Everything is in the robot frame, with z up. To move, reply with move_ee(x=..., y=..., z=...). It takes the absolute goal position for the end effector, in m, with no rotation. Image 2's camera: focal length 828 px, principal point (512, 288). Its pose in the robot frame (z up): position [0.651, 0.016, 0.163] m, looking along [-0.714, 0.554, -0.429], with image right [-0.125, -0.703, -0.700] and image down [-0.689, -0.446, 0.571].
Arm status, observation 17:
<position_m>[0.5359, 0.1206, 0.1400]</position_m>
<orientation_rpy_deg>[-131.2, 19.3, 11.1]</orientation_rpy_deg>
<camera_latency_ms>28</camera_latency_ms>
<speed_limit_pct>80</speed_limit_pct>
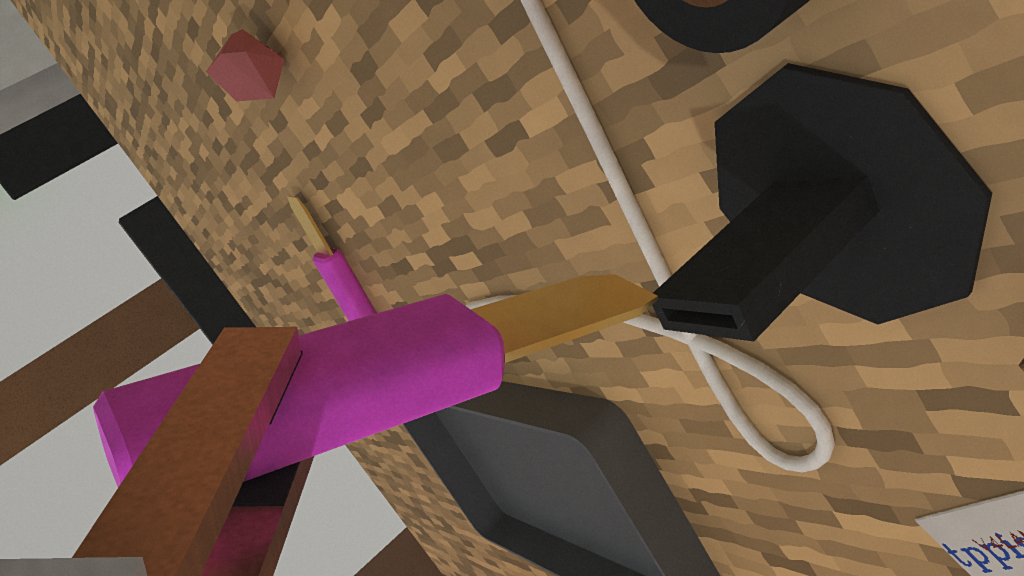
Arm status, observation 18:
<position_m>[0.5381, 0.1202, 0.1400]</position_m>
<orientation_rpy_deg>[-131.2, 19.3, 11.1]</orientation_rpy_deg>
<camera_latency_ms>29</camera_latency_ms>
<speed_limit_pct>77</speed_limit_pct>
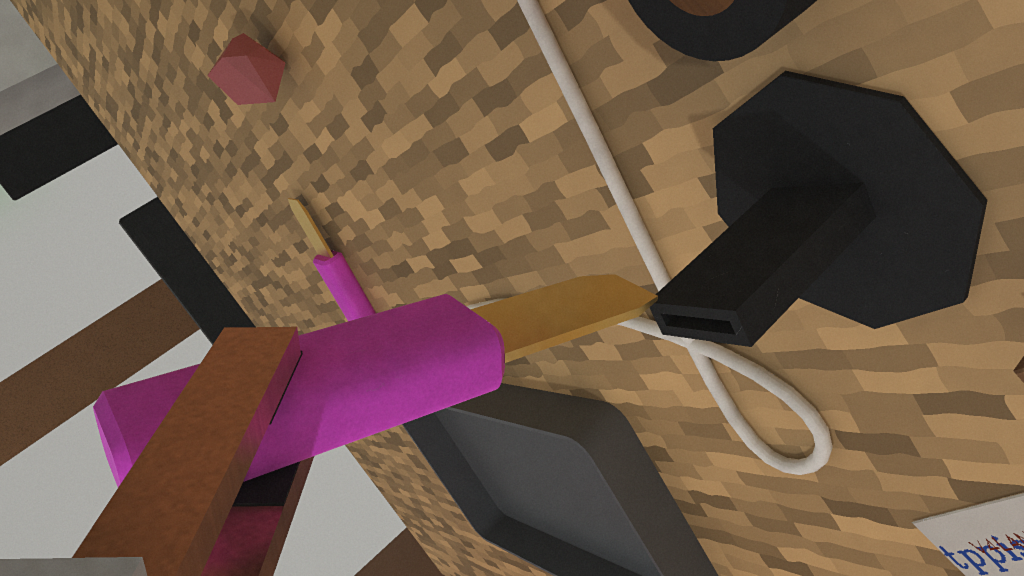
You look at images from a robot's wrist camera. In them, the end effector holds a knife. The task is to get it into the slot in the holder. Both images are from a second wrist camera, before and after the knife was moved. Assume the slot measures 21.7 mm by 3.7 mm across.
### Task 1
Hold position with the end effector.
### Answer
move_ee(x=0.5381, y=0.1202, z=0.1400)
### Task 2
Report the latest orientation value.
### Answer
[-131.2, 19.3, 11.1]
